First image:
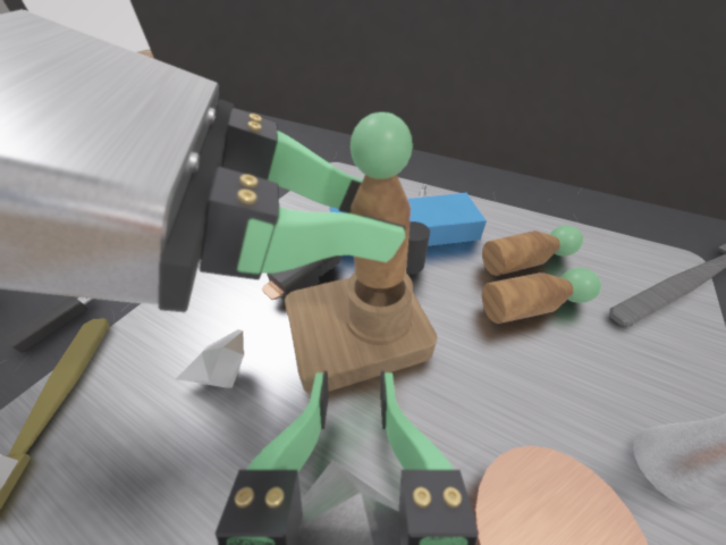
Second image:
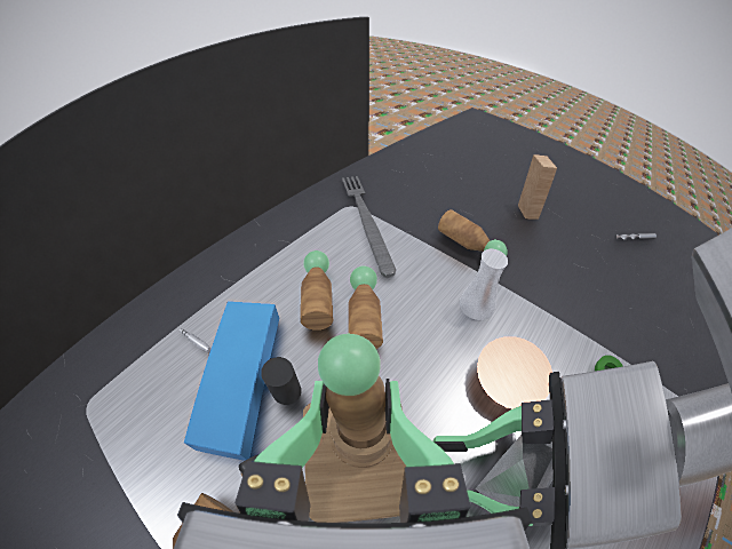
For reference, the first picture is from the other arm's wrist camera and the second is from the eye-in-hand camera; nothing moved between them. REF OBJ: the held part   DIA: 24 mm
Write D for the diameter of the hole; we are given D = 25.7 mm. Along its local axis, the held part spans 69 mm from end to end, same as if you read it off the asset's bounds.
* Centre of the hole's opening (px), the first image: [379, 286]
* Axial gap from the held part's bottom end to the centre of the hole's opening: 10.8 mm
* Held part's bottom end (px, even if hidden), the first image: [380, 271]
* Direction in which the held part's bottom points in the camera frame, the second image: [0.06, 0.67, 0.74]
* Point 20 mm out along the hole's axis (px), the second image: [361, 412]
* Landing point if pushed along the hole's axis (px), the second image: [361, 425]
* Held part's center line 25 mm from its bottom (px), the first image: [380, 227]
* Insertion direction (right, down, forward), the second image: [0.00, 0.68, 0.74]
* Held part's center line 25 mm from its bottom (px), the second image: [357, 400]
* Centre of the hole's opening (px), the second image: [361, 425]

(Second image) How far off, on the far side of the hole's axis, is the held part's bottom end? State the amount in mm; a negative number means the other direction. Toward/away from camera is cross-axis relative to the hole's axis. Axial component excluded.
0.0

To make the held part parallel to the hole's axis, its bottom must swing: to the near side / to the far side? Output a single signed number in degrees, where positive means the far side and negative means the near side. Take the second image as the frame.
0
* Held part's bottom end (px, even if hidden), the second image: [361, 418]

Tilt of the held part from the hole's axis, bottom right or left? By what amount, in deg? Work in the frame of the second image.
4° right
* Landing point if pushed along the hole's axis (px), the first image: [379, 286]
